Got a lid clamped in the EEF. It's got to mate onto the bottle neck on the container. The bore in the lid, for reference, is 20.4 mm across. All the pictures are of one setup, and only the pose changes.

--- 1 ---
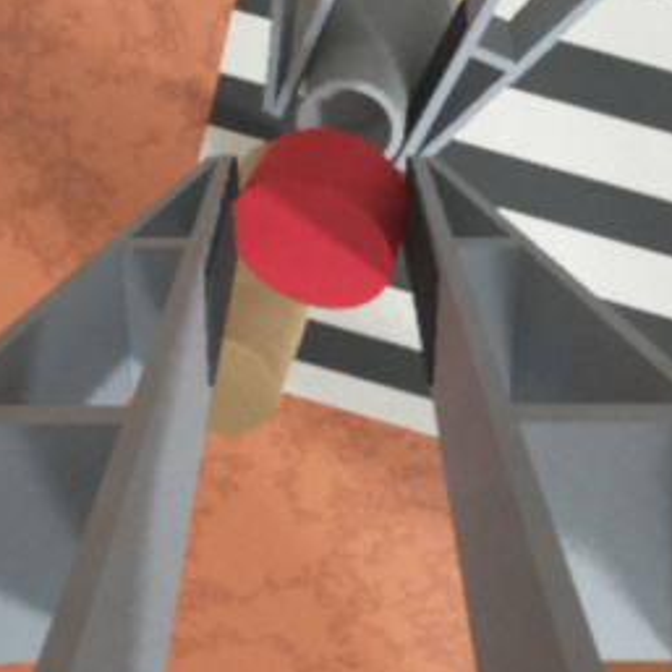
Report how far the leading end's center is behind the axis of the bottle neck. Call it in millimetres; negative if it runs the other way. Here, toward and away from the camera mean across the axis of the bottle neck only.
+1
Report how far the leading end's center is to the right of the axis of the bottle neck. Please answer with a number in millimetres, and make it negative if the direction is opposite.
0
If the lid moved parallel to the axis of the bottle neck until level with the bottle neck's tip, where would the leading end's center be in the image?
(348, 131)
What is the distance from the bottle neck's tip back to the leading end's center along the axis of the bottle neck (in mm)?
18

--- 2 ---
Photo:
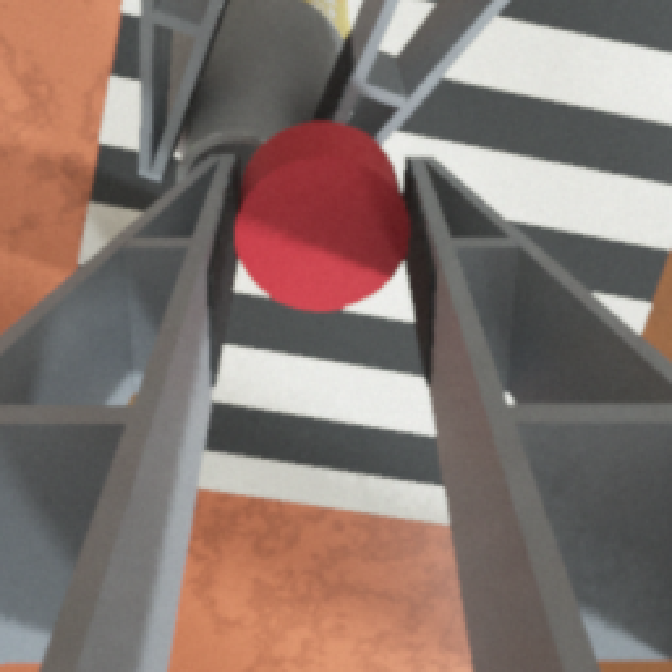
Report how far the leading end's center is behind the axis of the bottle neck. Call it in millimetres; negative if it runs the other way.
-2
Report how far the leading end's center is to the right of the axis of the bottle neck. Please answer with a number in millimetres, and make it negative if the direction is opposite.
+13
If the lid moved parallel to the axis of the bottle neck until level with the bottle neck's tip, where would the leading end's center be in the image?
(320, 182)
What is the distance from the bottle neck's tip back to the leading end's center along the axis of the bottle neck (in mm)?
3
